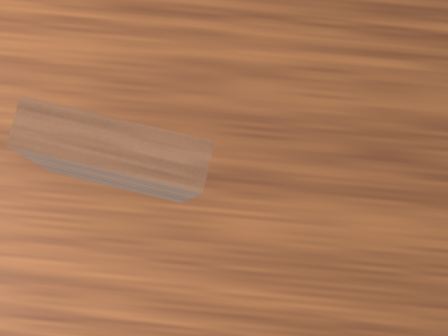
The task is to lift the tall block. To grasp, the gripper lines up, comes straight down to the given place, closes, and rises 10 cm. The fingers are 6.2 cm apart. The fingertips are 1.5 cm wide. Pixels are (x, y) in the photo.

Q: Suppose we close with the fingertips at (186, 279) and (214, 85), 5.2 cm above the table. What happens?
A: It's held firmly, and lifts cleanly.
